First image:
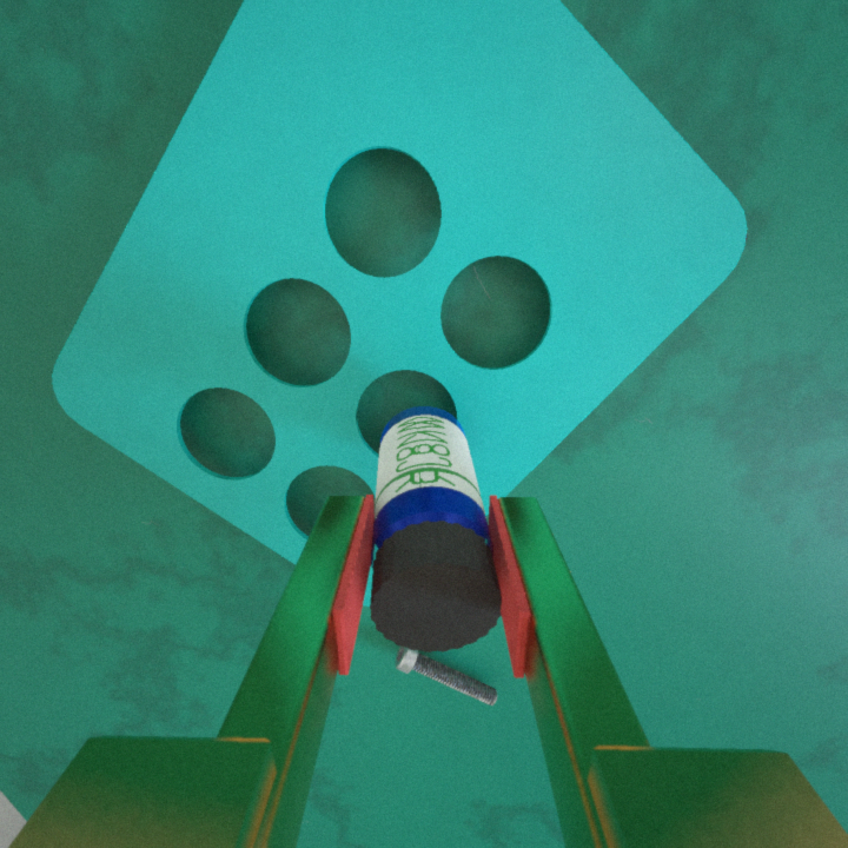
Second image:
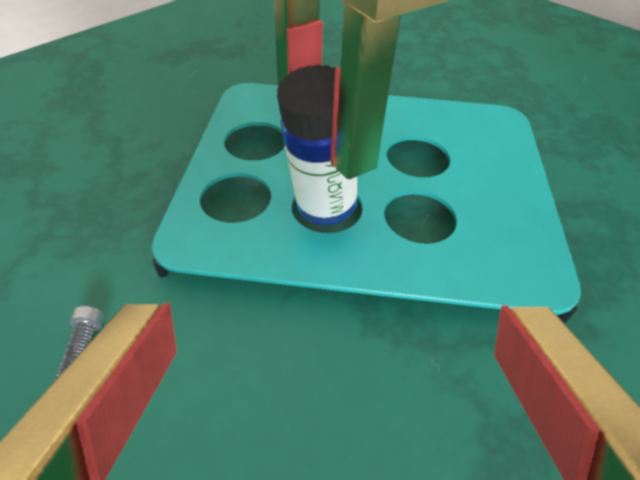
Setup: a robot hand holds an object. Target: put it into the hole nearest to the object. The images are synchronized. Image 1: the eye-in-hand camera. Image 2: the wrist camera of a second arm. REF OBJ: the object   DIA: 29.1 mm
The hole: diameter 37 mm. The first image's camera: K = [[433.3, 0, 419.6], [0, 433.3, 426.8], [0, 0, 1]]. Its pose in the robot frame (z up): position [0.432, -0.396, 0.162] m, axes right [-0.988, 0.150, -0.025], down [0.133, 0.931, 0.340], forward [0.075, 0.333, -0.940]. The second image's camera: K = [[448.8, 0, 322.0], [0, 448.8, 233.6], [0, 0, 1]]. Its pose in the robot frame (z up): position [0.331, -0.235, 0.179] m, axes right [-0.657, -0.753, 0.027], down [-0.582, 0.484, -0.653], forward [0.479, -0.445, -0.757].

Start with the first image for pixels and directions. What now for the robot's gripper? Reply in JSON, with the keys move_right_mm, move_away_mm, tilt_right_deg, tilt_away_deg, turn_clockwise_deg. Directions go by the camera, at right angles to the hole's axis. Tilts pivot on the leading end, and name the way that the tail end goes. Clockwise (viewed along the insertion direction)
{"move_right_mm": -6.7, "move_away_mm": -3.6, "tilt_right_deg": -4, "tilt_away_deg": -9, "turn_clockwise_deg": 0}
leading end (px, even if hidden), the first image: [423, 441]
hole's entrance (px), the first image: [406, 419]
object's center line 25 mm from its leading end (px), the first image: [426, 485]
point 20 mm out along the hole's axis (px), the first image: [403, 440]
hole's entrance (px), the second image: [327, 206]
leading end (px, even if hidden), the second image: [327, 202]
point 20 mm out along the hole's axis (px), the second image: [328, 177]
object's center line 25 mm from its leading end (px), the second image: [323, 168]
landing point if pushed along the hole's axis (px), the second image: [326, 216]
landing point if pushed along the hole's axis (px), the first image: [423, 431]
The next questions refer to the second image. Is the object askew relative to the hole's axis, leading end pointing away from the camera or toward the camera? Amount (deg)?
8° away
